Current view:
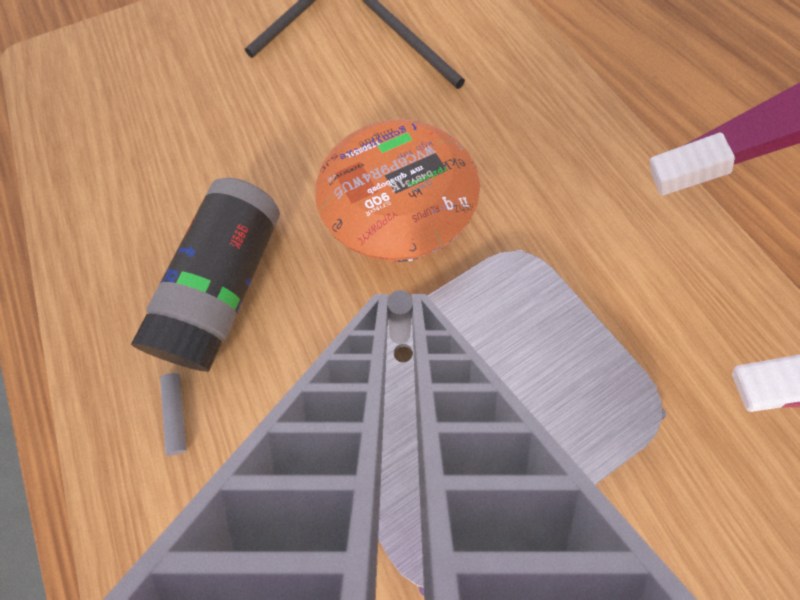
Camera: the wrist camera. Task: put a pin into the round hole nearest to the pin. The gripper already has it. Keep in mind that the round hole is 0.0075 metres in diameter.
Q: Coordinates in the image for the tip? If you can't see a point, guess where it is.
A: (399, 333)

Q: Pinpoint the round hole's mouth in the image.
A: (403, 353)

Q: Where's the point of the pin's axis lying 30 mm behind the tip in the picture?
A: (399, 302)

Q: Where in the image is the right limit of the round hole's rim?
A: (412, 351)

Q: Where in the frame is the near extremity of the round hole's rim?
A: (404, 362)

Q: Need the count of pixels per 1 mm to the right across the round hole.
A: 2.6

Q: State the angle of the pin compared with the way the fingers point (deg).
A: 46°

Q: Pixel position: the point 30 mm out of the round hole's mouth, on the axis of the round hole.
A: (398, 326)

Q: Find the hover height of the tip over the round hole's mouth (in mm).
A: 22.4 mm

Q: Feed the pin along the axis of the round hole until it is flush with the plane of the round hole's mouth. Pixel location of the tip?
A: (403, 353)

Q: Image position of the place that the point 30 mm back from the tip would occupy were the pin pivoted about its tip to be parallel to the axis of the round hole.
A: (393, 298)

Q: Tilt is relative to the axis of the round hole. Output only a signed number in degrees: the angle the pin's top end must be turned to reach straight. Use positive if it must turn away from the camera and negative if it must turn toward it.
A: 3

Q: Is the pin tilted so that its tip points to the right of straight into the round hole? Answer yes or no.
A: no

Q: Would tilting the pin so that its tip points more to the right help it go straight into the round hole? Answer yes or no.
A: yes

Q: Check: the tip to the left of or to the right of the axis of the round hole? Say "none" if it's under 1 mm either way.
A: none
